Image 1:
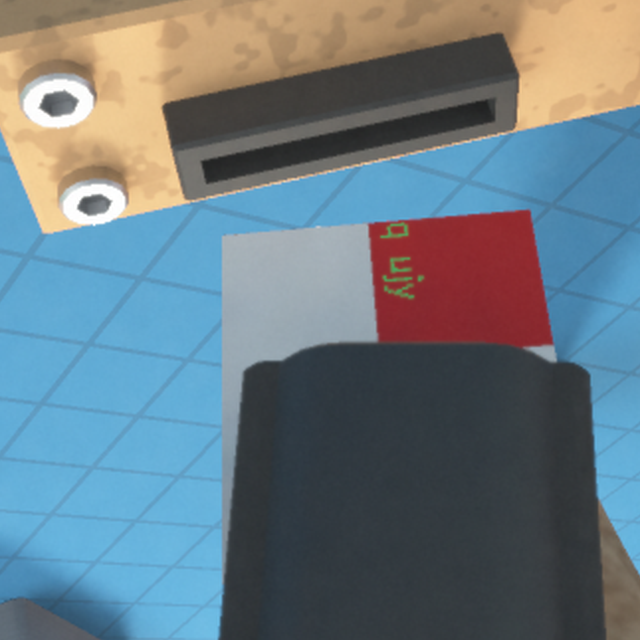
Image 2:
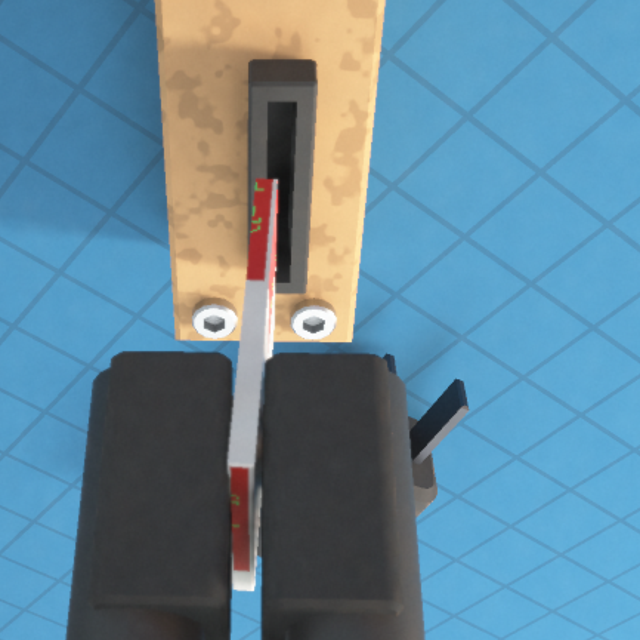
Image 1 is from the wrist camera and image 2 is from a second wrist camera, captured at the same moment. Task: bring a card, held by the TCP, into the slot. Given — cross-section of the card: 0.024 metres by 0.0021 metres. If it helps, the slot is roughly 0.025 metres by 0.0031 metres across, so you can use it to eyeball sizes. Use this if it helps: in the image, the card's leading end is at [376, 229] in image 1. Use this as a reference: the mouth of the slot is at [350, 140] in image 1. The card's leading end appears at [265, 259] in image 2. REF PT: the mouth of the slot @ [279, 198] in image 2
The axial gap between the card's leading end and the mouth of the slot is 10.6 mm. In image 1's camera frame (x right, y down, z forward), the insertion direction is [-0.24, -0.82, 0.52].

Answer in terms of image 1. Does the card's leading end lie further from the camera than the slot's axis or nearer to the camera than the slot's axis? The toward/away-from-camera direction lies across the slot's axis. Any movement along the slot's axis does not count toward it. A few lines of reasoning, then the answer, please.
Image 1: leading end at [376, 229], slot at [350, 140]
Image 2: leading end at [265, 259], slot at [279, 198]
Let g be the gap along the axis, d the offset away from image 1's camera, and s the offset to the right in image 1
s ≈ -0.1 mm
In image 1 it looks 7.1 mm out along the axis: 0.77 g + 0.64 d = 7.1
In image 2 it looks -1.6 mm across the axis (right is positive): 1.0 d - 0.1 s = -1.6
Solving: g = 10.6 mm, d = -1.6 mm
Answer: nearer
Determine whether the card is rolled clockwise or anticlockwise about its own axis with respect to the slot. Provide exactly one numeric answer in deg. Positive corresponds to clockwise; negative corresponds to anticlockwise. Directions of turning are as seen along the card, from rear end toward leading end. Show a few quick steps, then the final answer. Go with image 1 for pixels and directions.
Across its leading end, its midline runs from [223, 242] to [529, 216]
Matched to the slot, that would run from [223, 242] to [529, 216]
So it's rolled about 0°
Answer: 0
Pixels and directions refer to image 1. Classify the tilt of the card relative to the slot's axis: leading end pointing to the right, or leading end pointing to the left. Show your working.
Leading end at [376, 229]
10 mm back along its center line: [385, 332]
If it were straight, that would be at [408, 333]
The difference has a component of 21.5 px to the left
At about 13.48 px/mm, that's 21.5 / 13.48 = 1.6 mm
Its rear end leans asin(1.6 / 10) = 9° that way, so its leading end points to the right
Answer: right
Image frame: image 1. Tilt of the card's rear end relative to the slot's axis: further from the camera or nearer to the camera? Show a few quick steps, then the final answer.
If it were straight, the card would be seen about 54° from end-on
It's seen about 50° from end-on
Its rear end leans 54 - 50 = 4° nearer to the camera, so its leading end points further from the camera
Answer: nearer
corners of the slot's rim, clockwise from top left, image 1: [200, 160], [496, 97], [494, 121], [206, 184]
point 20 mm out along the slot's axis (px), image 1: [411, 337]
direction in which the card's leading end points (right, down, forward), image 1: [-0.07, -0.81, 0.58]
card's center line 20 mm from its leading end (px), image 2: [252, 418]
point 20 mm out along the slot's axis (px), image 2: [281, 317]
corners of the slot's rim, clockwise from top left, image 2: [267, 101], [297, 101], [290, 283], [264, 282]
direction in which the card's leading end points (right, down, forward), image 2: [0.09, -0.79, 0.61]
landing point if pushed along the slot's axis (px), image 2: [265, 201]
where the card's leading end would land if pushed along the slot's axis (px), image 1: [345, 129]
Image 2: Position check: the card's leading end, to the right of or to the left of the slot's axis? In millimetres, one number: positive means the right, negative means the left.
-1.6
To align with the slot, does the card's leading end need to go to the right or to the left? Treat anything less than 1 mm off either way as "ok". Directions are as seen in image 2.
right
